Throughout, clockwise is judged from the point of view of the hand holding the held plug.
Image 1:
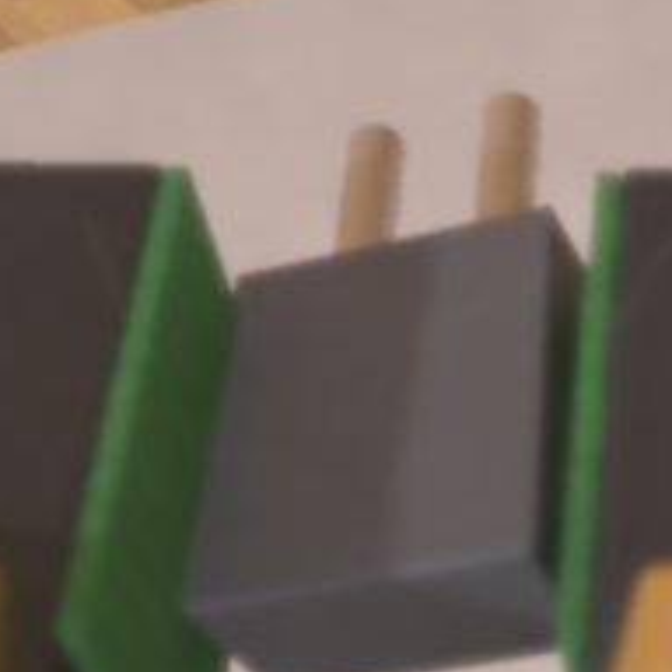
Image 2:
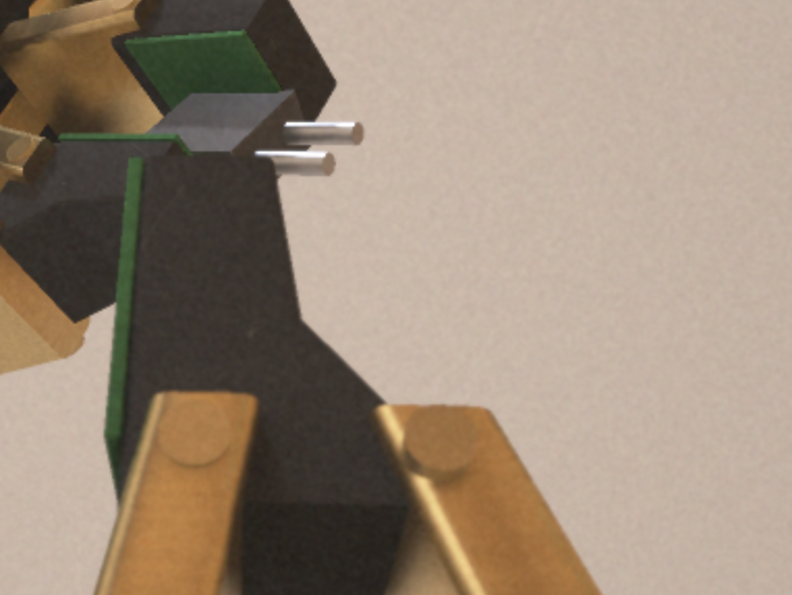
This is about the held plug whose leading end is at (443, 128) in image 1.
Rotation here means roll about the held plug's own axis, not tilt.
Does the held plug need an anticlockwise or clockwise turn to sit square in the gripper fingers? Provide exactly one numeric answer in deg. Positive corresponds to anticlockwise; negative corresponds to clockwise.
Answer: -16.8

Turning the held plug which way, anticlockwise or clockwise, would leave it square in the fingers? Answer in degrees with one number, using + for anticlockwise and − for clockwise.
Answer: -16.8
